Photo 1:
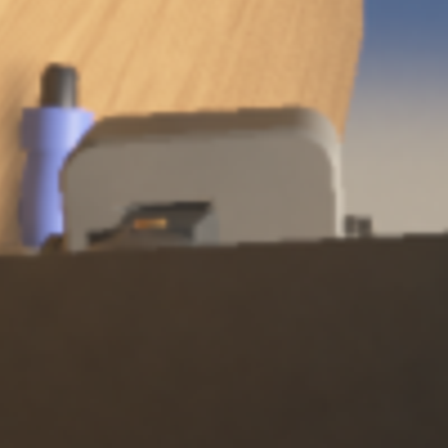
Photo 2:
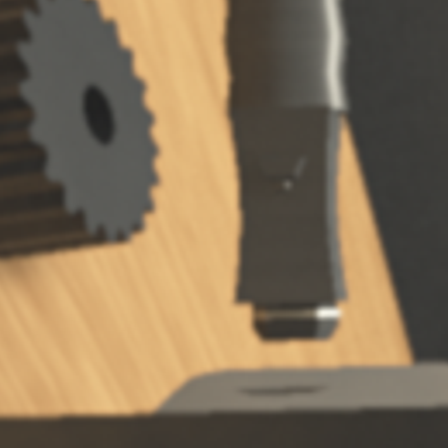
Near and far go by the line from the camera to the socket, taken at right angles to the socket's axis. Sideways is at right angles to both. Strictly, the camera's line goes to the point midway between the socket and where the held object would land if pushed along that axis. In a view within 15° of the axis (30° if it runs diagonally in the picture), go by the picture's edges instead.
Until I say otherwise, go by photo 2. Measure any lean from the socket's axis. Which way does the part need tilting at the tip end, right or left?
Right

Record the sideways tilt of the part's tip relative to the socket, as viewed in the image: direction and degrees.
Left, 2°

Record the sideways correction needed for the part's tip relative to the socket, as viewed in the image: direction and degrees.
Right, 2°

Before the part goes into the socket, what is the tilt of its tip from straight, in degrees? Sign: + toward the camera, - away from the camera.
+12°

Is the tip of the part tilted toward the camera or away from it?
toward

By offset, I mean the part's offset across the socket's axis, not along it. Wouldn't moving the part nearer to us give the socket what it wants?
No

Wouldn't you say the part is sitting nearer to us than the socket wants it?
Yes

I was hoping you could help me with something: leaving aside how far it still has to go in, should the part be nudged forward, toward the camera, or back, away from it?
back

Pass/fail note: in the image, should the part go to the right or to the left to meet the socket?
To the left

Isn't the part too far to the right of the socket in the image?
Yes

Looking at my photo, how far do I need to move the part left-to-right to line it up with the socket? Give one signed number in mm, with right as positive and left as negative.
-2.2 mm
